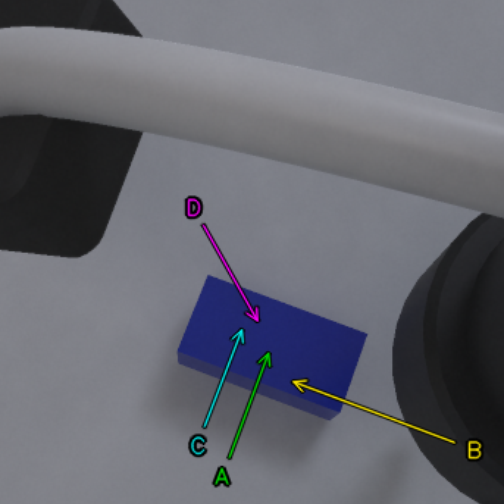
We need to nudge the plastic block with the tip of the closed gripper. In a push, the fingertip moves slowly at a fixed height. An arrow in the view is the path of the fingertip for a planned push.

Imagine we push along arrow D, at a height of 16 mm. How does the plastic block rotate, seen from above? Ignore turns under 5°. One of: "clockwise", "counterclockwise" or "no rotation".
counterclockwise
